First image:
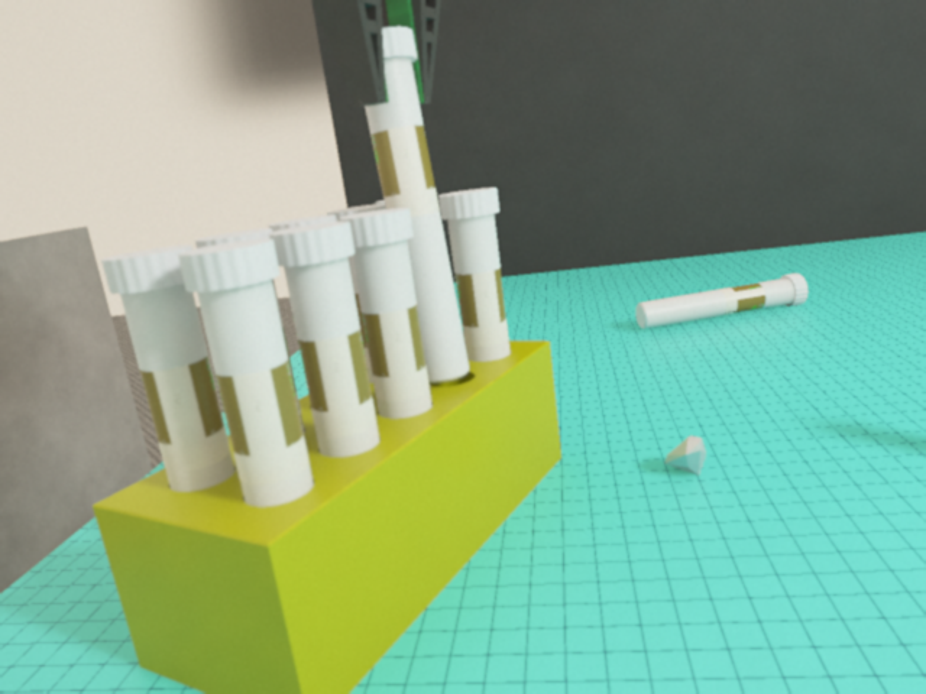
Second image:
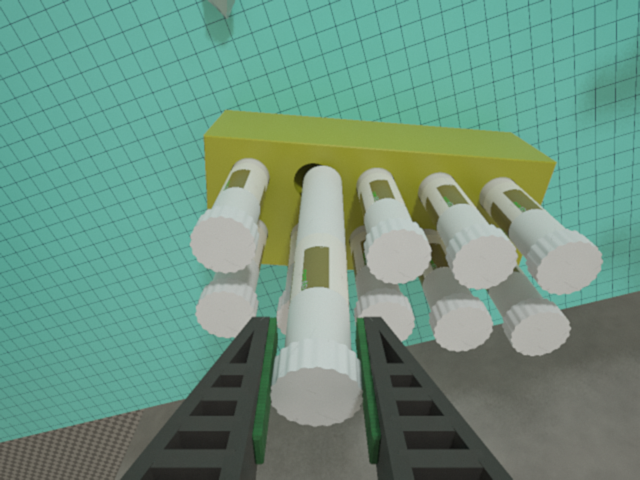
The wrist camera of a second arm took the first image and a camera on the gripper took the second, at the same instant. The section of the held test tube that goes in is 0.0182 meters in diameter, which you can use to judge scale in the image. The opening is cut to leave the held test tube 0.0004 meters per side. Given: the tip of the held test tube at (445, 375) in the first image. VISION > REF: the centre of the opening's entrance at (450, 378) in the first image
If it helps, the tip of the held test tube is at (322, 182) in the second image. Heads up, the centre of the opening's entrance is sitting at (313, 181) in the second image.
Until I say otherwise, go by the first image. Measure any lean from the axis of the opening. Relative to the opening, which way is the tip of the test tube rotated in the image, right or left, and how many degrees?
Right, 2.9 degrees
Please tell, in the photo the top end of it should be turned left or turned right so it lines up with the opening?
right
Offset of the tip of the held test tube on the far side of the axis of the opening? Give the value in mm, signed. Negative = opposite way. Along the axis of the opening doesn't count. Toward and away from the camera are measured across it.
-4.2
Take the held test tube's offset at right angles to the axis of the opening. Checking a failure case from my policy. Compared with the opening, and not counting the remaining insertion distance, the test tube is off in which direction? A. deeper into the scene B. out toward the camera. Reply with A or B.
B
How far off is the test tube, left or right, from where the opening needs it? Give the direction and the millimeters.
1.7 mm left
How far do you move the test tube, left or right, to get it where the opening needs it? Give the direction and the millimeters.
1.7 mm right
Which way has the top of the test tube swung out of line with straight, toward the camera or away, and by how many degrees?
Away from the camera, 3.2°
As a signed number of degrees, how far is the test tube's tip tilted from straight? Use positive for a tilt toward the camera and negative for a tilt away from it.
+3.2°
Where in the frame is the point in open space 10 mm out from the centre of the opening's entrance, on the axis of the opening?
(446, 353)
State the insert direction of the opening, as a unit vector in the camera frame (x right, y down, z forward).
[0.13, 0.96, 0.26]
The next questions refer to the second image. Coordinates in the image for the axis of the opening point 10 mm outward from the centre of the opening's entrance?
(312, 189)
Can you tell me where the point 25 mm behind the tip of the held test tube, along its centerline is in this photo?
(321, 208)
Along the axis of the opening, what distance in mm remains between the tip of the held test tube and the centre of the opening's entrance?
2.7 mm
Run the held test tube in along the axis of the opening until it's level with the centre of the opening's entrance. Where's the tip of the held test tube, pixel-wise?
(322, 180)
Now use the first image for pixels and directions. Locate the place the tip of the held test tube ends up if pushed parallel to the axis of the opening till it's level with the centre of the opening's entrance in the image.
(446, 382)
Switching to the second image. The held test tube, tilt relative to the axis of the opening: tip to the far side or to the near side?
Near side
